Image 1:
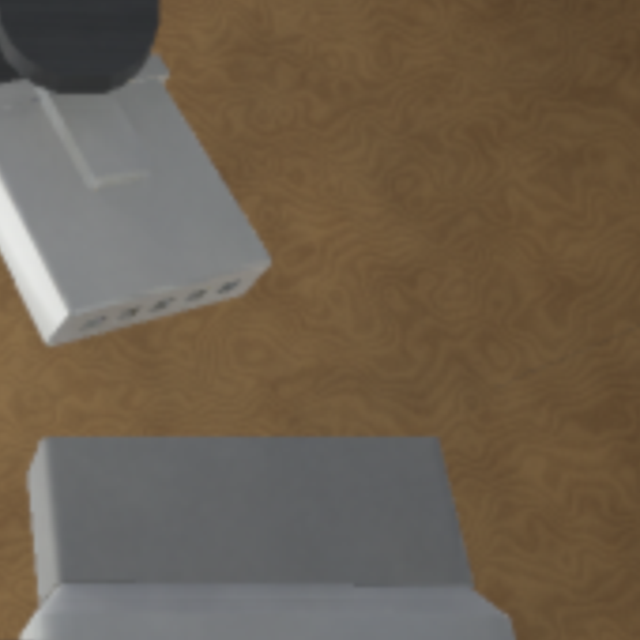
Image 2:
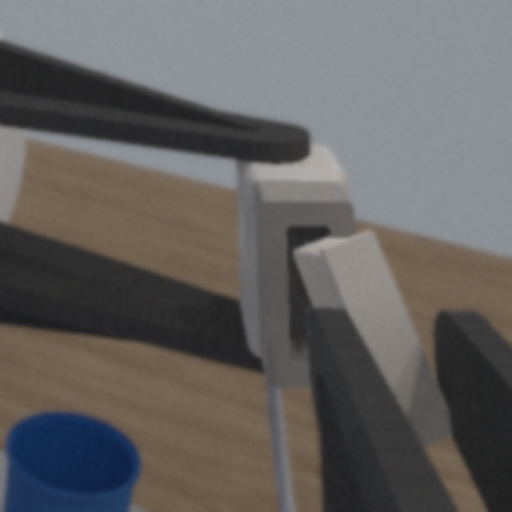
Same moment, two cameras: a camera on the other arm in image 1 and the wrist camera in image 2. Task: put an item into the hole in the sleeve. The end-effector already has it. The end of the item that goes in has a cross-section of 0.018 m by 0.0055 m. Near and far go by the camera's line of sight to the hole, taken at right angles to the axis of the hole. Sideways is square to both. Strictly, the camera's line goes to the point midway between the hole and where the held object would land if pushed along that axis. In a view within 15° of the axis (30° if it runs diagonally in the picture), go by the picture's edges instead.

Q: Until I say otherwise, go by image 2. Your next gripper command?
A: Swing the item's rear end 11° left and 18° farther from the camera, pivoting on its leading end. Turn it 18° clockwise, as seen from its rear end. Shift the item 2.4 mm left and 1.3 mm farther from the camera. Then slide it straight in.
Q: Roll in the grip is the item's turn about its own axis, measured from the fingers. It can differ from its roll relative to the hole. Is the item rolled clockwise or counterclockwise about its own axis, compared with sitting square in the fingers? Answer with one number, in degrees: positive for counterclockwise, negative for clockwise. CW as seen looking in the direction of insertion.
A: 19
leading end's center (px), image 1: (162,304)
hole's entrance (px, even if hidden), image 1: (221,457)
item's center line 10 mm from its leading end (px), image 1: (97,188)
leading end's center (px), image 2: (340,318)
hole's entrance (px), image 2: (310,294)
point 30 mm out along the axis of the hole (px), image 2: (362,430)
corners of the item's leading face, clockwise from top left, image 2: (291,250), (330,236), (392,391), (351,407)
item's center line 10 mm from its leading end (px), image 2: (363,328)
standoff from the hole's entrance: 11.0 mm
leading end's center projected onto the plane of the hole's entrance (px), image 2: (323,279)
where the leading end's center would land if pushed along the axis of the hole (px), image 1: (185,463)
